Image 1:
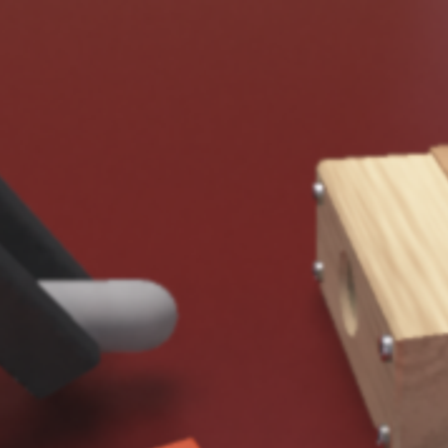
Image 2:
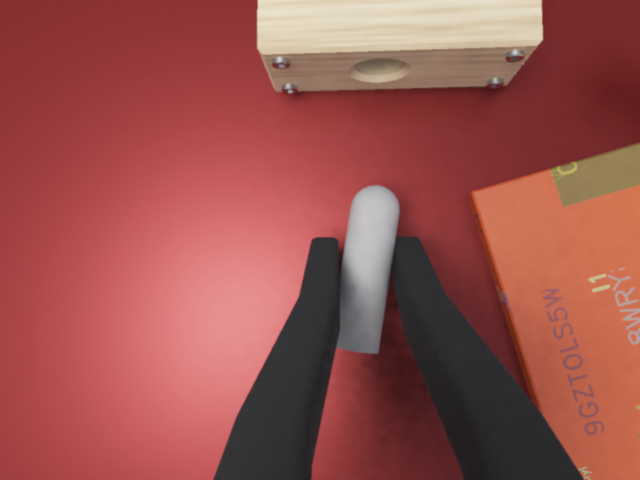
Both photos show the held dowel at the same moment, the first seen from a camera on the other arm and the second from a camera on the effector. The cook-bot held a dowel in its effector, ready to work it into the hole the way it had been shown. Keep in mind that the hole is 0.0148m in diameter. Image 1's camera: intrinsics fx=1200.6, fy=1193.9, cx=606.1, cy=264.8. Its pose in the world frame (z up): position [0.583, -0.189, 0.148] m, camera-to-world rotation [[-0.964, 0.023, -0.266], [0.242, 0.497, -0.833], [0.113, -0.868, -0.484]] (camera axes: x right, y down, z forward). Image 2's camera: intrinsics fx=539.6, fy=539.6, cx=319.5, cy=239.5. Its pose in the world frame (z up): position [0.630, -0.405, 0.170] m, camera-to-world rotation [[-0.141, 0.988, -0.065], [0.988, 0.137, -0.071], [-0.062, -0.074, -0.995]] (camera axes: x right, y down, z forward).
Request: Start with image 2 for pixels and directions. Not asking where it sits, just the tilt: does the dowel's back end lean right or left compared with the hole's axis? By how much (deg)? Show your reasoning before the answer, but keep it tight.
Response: Leading end at [378, 186]
30 mm back along its center line: [362, 290]
If it were straight, that would be at [380, 291]
The difference has a component of 17.5 px left
At about 3.55 px/mm, that's 17.5 / 3.55 = 4.9 mm
Its back end leans asin(4.9 / 30) = 9° that way, so its leading end points right
So: 9° left
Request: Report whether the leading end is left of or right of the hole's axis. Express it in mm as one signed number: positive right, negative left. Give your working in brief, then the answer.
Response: Leading end at [378, 186], hole at [379, 71]
Gap along the axis ≈ 33.5 mm
Pushed straight in, it lands at [377, 72]
Its miss has a component of 2.3 px left
Scale that way ≈ 3.47 px/mm
Offset = 2.3 / 3.47 = 0.7 mm
So: -0.7
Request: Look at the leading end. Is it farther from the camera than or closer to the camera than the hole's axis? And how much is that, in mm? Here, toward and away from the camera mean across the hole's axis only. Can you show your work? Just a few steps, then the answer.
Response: Image 2: leading end at [378, 186], hole at [379, 71]
Image 1: leading end at [176, 315], hole at [347, 293]
Let g be the gap along the axis, d the offset away from image 2's camera, and s the offset to the right in image 2
s ≈ -0.7 mm
In image 2 it looks 31.6 mm out along the axis: 0.93 g + 0.37 d = 31.6
In image 1 it looks 0.8 mm across the axis (down is positive): 0.88 d + 0.48 s = 0.8
Solving: g = 33.5 mm, d = 1.3 mm
So: 1.3 mm farther
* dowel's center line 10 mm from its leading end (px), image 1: [121, 316]
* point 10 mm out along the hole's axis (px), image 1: [297, 298]
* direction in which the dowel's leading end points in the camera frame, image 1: [0.97, -0.01, 0.25]
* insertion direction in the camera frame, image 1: [0.92, -0.10, 0.39]
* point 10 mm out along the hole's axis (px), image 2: [379, 104]
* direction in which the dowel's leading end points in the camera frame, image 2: [0.16, -0.98, 0.07]
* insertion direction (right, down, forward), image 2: [-0.01, -1.00, 0.07]
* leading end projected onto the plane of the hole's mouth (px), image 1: [346, 297]
